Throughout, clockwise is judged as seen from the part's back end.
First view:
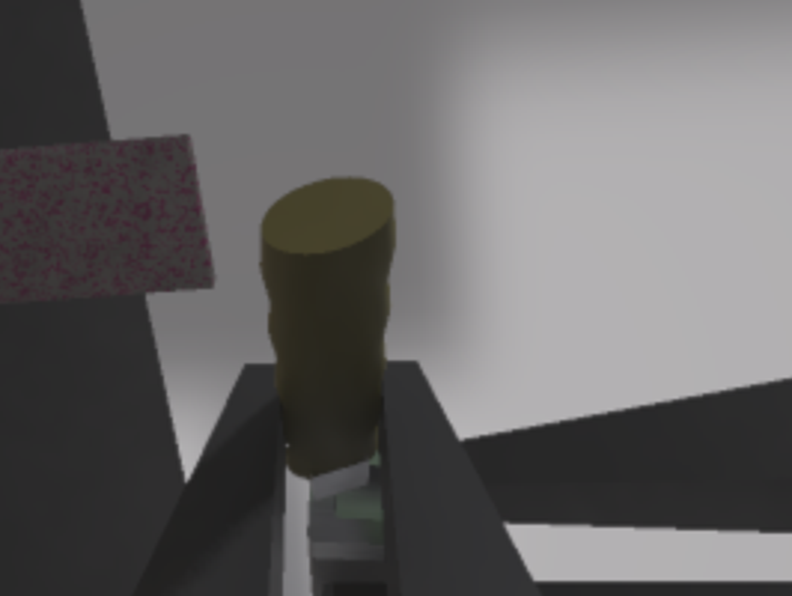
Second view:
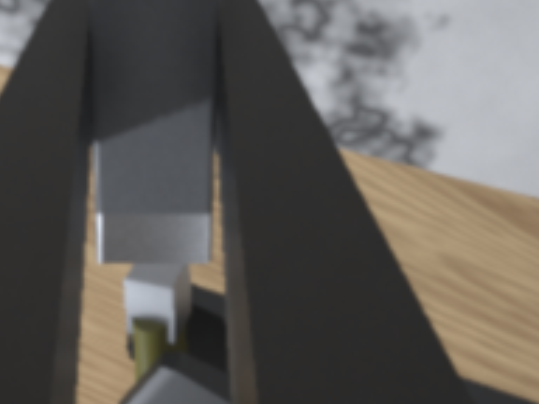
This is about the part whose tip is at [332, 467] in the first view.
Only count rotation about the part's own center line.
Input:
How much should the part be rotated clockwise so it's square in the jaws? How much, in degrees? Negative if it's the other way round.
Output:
+17

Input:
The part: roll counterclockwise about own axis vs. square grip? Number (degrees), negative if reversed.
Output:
+17

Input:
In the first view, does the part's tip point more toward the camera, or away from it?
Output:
Away
